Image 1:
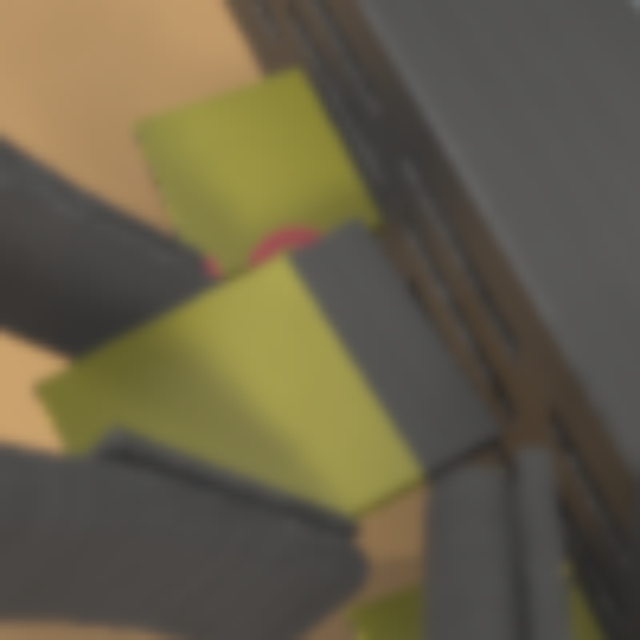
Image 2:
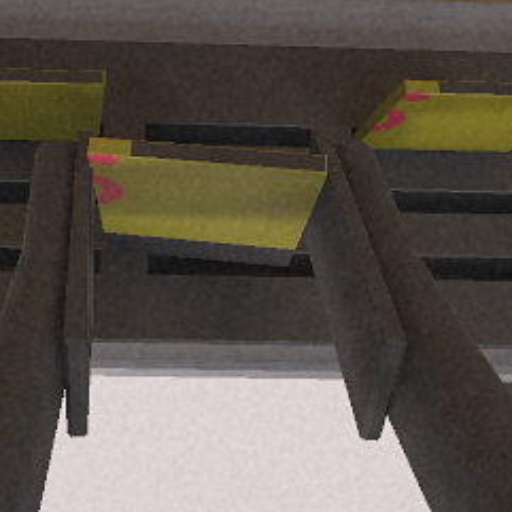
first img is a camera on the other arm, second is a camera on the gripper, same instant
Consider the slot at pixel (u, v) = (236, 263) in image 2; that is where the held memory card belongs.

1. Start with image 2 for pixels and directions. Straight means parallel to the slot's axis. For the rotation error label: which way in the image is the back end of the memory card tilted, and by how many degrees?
Left, 7°
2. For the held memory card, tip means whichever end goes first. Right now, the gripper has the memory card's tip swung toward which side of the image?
Right
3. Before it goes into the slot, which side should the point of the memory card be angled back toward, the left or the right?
It should be angled back toward the left.
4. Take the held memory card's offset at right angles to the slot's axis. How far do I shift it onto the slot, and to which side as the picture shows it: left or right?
6 mm to the right
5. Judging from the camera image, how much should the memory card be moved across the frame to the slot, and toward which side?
6 mm toward the right
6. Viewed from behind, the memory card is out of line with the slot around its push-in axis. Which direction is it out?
Clockwise
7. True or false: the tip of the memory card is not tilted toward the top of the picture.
True
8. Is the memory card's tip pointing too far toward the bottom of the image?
Yes
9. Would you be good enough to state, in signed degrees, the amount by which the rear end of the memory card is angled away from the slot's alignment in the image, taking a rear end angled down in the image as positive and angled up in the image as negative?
-5°
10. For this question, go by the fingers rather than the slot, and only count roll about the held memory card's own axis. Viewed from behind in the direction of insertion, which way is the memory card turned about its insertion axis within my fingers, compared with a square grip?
Clockwise
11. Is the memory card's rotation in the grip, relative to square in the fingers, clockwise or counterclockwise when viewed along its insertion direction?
Clockwise
